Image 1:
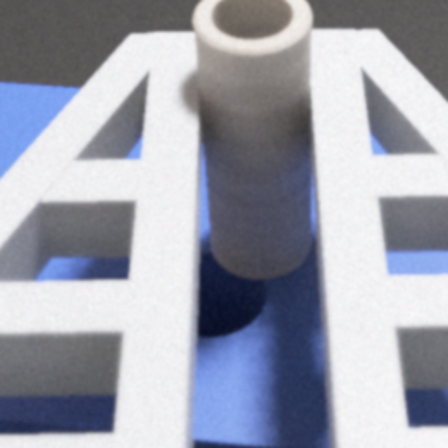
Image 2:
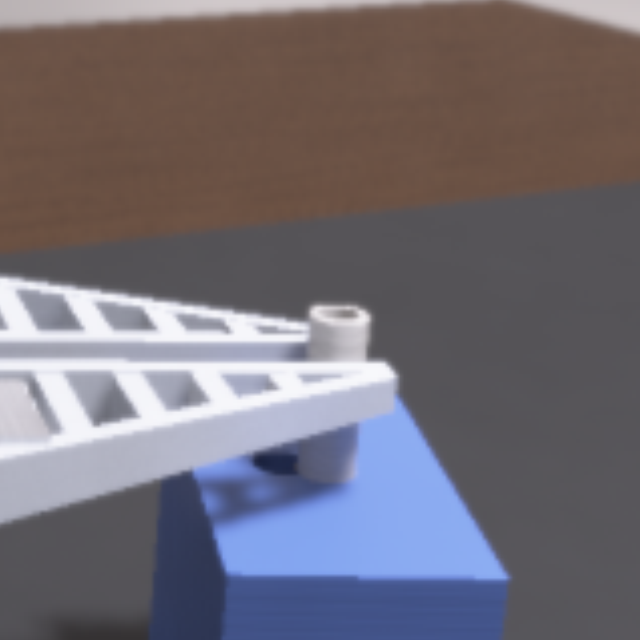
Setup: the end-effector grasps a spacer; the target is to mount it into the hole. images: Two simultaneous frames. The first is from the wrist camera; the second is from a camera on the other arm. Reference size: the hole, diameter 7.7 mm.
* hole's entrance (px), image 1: (212, 293)
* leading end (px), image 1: (261, 239)
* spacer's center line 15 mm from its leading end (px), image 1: (255, 84)
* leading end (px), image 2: (325, 471)
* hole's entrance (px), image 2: (281, 463)
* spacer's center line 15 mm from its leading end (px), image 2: (335, 358)
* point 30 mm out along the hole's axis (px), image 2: (301, 237)
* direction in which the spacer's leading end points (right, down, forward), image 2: [-0.06, 0.97, 0.21]
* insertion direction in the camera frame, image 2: [-0.07, 0.97, 0.23]
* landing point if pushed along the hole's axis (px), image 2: (325, 473)
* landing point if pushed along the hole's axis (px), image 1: (261, 241)
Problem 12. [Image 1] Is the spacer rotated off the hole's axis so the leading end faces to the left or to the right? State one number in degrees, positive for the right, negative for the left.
1
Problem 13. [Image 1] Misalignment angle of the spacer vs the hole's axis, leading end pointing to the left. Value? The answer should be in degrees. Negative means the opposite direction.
-1
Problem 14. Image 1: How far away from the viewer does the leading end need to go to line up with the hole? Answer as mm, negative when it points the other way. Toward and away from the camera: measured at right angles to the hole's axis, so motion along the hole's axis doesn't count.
-4.6
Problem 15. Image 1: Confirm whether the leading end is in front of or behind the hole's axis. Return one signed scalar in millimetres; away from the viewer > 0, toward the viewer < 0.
4.6
